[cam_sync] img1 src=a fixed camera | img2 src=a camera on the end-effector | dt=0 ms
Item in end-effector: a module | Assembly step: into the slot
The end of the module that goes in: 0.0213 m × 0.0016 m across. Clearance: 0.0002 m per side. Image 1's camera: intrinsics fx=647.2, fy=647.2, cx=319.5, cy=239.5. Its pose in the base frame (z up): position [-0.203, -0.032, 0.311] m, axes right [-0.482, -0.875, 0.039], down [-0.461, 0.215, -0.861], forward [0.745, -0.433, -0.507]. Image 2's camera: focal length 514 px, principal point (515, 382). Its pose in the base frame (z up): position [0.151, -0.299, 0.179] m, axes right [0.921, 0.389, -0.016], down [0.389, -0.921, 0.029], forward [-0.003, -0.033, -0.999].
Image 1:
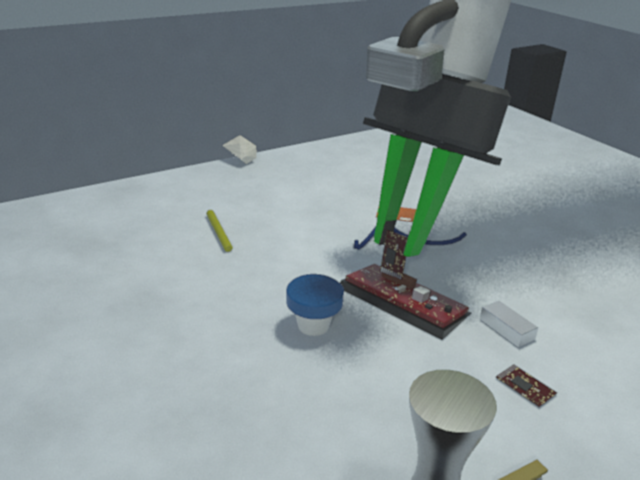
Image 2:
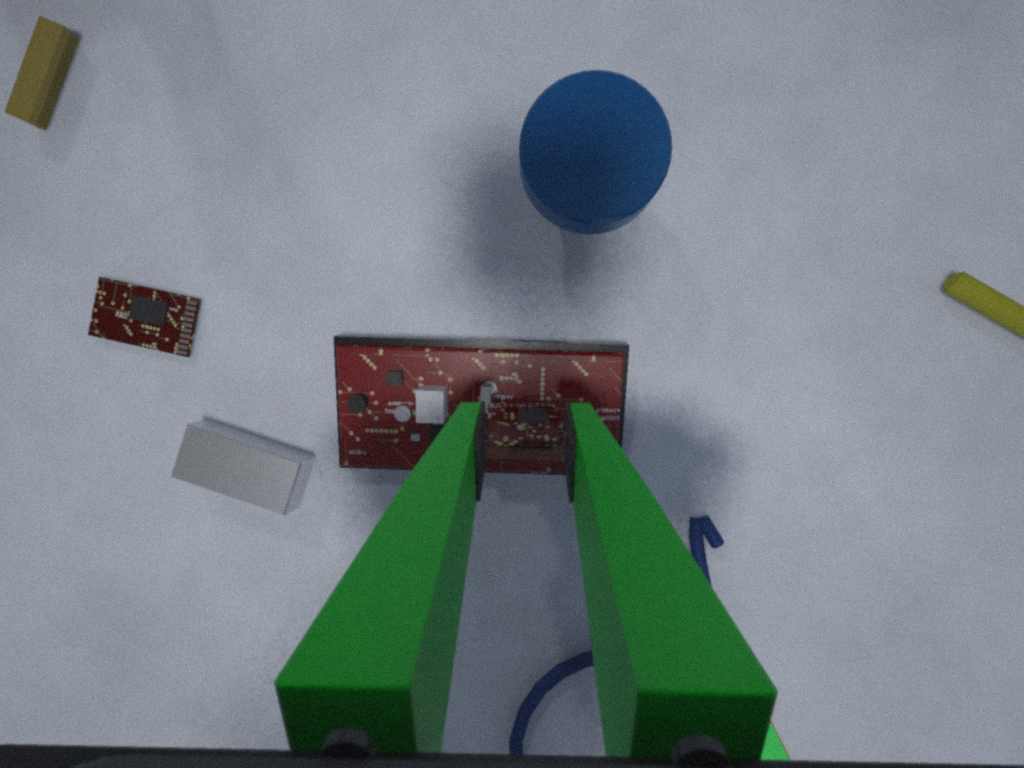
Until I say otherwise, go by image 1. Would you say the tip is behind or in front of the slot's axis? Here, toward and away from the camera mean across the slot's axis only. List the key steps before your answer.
Image 1: tip at (390, 275), slot at (399, 273)
Image 2: tip at (521, 405), slot at (518, 445)
Let g be the gap along the axis, d the offset away from image 1's camera, and s the offset to the right in image 1
s ≈ -7.1 mm
In image 1 it looks -2.9 mm out along the axis: 0.91 g + 0.4 d = -2.9
In image 2 it looks -12.6 mm out along the axis: 0.32 g + 0.83 d + 0.45 s = -12.6
Solving: g = 2.2 mm, d = -12.2 mm
Answer: in front

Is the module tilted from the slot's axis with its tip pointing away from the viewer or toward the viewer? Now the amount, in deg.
toward, 1°

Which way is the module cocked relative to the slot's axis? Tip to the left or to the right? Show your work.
Tip at (390, 275)
30 mm back along its center line: (396, 241)
If it were straight, that would be at (398, 242)
The difference has a component of 1.2 px to the left
At about 1.24 px/mm, that's 1.2 / 1.24 = 1.0 mm
Its back end leans asin(1.0 / 30) = 2° that way, so its tip points to the right
Answer: right

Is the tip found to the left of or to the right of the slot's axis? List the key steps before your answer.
Tip at (390, 275), slot at (399, 273)
Gap along the axis ≈ 2.3 mm
Pushed straight in, it lands at (390, 277)
Its miss has a component of 8.5 px to the left
Scale that way ≈ 1.2 px/mm
Offset = 8.5 / 1.2 = 7.1 mm
Answer: left
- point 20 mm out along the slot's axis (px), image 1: (404, 252)
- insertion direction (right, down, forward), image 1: [-0.15, 0.91, 0.38]
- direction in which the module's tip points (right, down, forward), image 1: [-0.12, 0.93, 0.36]
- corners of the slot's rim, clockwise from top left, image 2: (486, 441), (551, 443), (551, 449), (485, 446)
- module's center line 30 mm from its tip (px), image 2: (525, 434)
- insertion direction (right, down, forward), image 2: [0.02, -0.21, 0.98]
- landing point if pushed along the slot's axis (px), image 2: (521, 403)

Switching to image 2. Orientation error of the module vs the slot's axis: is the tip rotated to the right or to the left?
left

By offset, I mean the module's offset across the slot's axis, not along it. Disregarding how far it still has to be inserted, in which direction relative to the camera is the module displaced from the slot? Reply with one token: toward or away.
toward

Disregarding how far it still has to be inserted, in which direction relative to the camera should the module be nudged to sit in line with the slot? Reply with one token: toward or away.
away
